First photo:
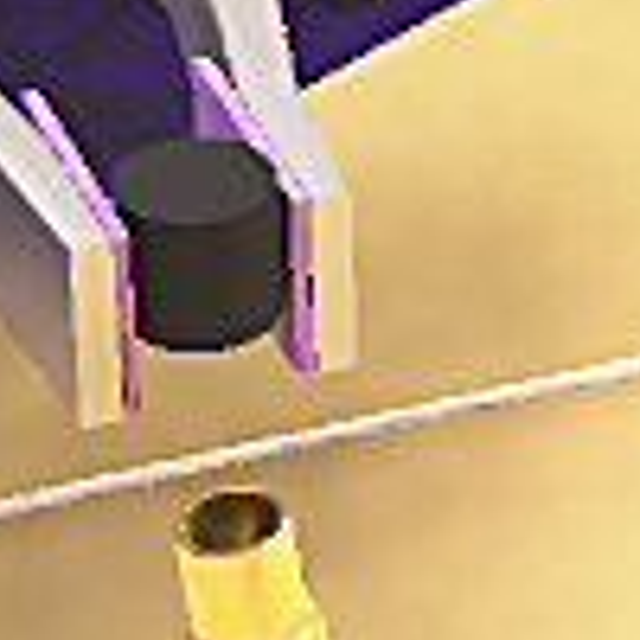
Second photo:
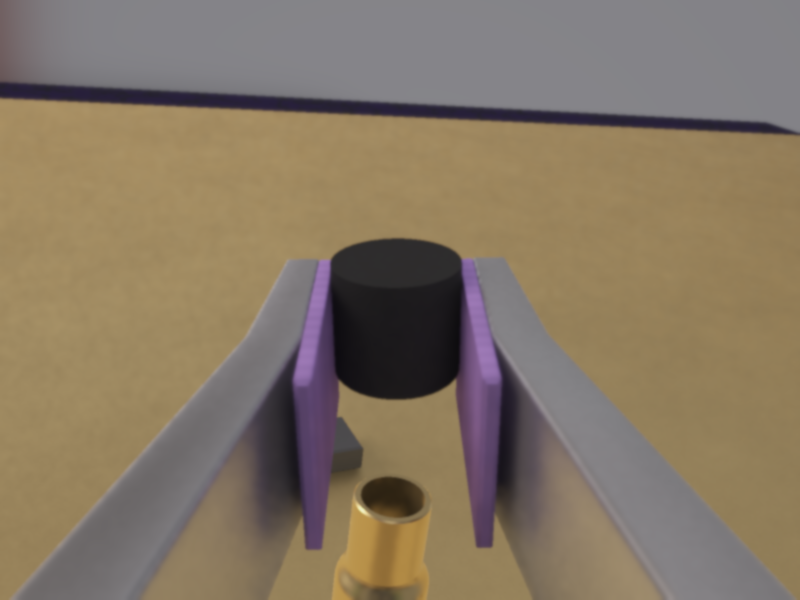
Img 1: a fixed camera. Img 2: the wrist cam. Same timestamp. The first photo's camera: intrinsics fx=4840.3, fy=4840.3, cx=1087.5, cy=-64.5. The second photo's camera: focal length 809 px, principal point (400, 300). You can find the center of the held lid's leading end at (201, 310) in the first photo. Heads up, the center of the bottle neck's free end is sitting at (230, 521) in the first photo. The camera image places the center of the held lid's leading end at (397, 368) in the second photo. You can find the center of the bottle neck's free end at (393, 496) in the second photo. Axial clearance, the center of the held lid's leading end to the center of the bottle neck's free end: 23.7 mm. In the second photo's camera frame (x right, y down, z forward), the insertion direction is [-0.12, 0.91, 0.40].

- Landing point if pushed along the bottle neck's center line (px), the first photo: (238, 494)
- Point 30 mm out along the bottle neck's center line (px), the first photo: (183, 284)
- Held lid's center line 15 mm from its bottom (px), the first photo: (194, 182)

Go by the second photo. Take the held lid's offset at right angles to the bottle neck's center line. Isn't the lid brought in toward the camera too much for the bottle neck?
Yes

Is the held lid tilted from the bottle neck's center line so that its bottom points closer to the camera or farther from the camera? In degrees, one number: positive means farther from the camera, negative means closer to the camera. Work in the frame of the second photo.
1

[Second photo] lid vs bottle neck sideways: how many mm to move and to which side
1.8 mm, right

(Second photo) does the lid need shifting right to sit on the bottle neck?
yes
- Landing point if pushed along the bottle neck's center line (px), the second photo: (378, 511)

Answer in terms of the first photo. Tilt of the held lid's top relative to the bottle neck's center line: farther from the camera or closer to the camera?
Farther

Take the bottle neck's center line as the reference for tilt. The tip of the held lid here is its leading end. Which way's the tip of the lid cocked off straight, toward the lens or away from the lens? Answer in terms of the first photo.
Toward

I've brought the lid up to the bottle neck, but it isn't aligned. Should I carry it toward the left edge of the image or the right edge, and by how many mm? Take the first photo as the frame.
The left edge, 1.3 mm

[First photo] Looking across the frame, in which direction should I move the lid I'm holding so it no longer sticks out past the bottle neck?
To the left.
